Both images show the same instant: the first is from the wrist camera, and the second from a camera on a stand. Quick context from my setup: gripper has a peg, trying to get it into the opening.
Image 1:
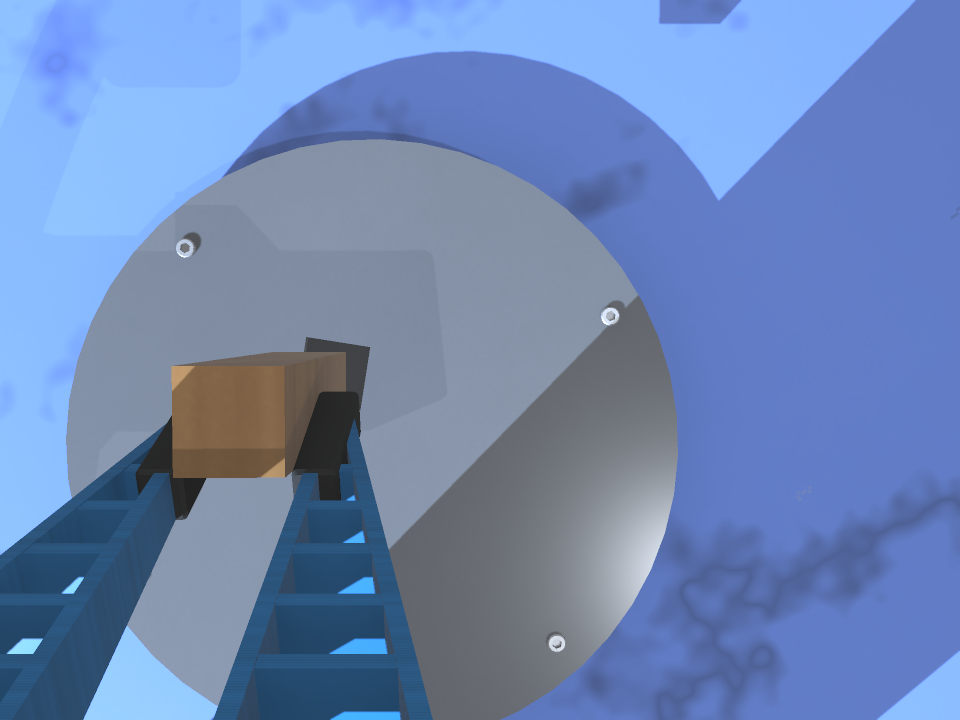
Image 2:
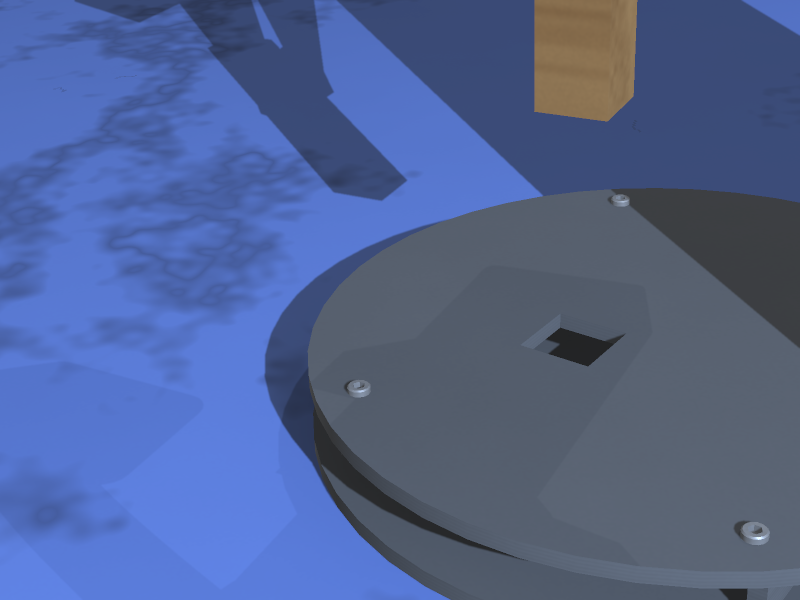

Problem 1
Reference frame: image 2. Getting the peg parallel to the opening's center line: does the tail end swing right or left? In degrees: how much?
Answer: 0 degrees
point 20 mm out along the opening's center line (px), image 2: [575, 239]
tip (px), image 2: [584, 103]
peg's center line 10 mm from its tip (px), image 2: [585, 46]
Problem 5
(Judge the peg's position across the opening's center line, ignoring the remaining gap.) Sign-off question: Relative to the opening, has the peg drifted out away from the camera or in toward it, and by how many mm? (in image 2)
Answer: Out away from the camera, 2 mm
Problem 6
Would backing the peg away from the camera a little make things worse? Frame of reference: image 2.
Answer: Yes
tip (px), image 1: [308, 389]
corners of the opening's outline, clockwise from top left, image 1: [306, 336], [370, 347], [360, 410], [296, 400]
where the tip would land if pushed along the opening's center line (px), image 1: [341, 375]
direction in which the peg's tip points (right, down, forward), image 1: [-0.01, -0.04, 1.00]
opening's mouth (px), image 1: [333, 373]
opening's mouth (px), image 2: [573, 339]
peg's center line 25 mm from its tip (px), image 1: [281, 400]
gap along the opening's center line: 44 mm
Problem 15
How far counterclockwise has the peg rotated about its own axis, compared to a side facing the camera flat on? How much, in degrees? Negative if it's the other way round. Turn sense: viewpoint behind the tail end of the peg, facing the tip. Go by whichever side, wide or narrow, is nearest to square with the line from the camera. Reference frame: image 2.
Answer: -21
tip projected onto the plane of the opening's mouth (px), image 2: [579, 335]
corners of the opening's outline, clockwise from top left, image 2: [520, 345], [560, 313], [626, 333], [588, 366]
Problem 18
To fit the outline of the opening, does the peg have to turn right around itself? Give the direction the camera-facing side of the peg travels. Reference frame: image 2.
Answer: no
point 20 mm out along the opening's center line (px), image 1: [319, 379]
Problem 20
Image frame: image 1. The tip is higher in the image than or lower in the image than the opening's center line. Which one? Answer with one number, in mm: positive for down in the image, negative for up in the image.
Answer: 0
